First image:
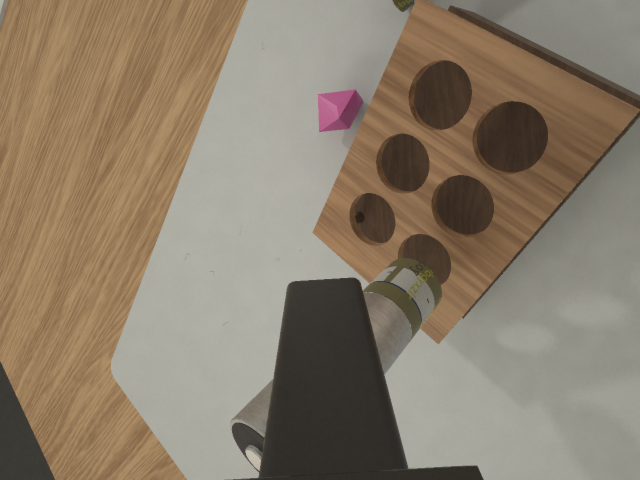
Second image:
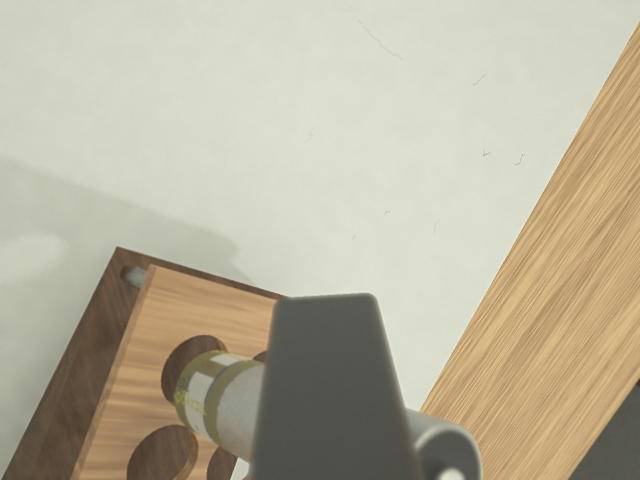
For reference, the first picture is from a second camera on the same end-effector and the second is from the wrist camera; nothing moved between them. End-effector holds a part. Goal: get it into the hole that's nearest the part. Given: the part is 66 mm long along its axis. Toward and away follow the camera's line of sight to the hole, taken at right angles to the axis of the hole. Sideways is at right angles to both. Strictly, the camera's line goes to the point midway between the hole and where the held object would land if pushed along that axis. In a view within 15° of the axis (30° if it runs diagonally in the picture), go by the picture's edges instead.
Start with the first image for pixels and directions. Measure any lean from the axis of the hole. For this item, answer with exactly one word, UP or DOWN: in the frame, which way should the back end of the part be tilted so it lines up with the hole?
UP
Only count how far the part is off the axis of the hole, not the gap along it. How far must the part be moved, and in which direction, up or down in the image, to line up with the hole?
3.8 mm up
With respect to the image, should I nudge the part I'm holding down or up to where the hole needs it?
up
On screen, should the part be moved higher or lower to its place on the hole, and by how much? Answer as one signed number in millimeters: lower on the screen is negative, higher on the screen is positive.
+3.8 mm
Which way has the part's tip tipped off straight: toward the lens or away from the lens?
Toward the lens, by 7.6°.
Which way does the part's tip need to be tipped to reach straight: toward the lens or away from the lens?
Away from the lens, by 7.6°.
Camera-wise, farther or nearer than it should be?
Nearer
